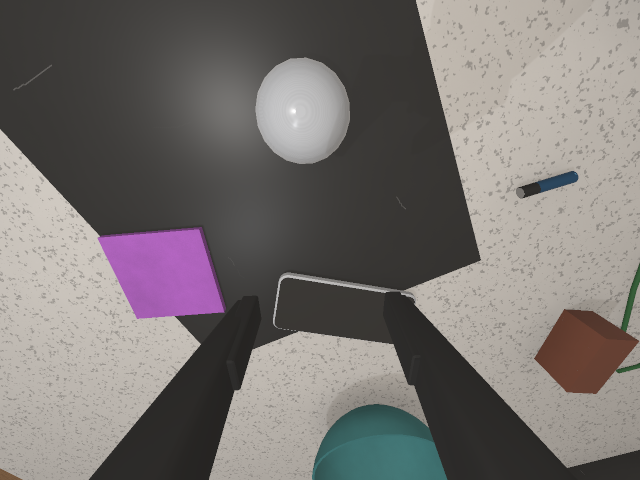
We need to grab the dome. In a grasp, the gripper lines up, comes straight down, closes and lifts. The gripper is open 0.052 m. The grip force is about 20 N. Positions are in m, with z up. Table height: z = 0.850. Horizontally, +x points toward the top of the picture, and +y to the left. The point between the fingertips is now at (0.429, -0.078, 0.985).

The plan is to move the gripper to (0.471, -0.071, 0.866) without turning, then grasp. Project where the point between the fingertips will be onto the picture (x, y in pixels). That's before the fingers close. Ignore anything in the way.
(310, 166)

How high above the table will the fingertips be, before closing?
0.016 m

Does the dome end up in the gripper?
No.

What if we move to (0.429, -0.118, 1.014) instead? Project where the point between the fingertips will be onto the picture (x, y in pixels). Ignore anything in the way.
(452, 366)

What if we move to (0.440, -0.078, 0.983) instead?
(321, 282)
